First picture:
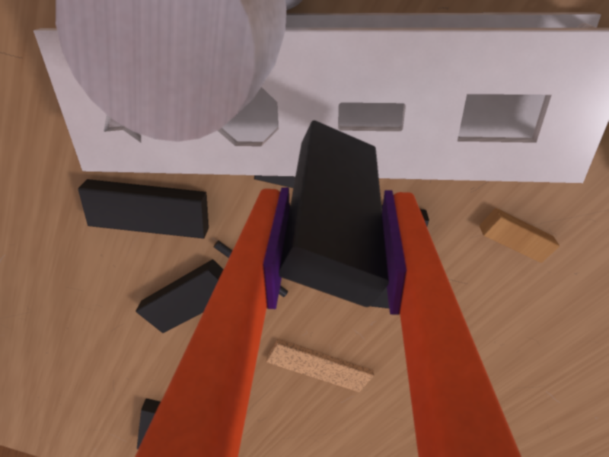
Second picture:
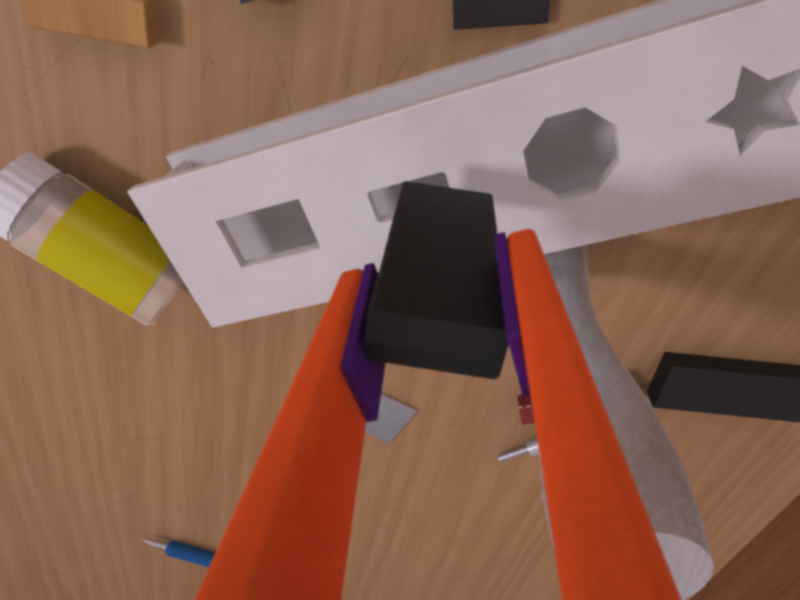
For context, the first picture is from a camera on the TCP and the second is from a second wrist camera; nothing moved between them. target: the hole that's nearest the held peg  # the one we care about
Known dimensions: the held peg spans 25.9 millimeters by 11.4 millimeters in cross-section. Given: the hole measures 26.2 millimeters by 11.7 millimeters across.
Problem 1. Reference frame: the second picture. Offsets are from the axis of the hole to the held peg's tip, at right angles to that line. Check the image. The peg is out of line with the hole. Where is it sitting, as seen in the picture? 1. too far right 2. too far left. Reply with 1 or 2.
1

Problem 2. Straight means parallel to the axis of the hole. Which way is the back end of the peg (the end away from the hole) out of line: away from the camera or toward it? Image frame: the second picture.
Toward it

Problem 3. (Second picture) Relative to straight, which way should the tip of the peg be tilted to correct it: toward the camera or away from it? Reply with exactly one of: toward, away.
toward

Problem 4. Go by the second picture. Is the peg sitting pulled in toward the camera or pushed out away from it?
Pulled in toward the camera, 7.9 mm.

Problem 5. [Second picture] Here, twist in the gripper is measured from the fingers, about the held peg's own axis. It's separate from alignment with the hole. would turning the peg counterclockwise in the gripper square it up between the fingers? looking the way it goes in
yes

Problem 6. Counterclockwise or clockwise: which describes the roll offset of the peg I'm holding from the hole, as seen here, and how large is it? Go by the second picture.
Clockwise, 24.1°.

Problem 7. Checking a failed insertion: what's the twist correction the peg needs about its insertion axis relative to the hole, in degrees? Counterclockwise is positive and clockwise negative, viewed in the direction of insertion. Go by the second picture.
24.1°

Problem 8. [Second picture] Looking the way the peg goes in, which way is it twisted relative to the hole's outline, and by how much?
Clockwise, 24.1°
